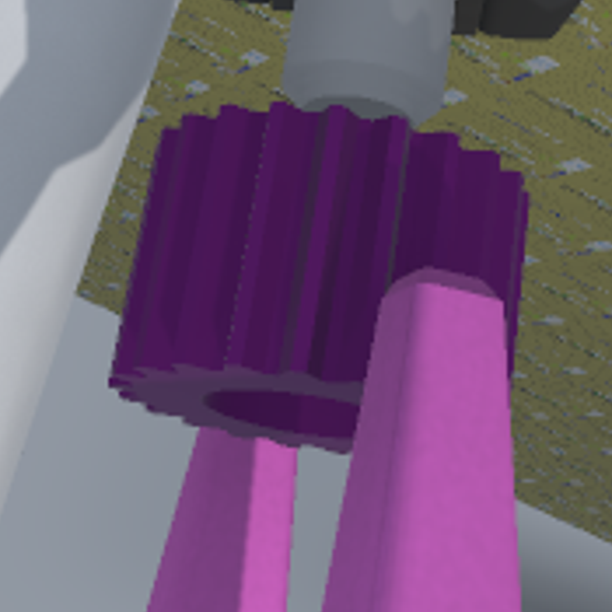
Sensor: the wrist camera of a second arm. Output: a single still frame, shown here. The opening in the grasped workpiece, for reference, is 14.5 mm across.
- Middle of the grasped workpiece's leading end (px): (342, 174)
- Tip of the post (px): (358, 117)
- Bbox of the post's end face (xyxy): [303, 95, 413, 138]
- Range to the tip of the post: 12.2 cm
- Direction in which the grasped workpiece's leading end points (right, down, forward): [0.13, -0.90, 0.42]
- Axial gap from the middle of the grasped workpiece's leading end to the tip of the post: 6 mm
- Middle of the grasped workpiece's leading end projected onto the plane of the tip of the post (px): (354, 96)
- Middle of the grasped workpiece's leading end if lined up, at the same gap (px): (346, 194)
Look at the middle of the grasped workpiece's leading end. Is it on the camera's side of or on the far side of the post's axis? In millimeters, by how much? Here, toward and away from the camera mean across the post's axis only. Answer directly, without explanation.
4 mm to the camera's side
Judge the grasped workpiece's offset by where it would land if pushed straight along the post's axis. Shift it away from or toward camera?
Away
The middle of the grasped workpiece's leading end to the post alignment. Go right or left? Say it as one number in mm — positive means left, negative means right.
-1
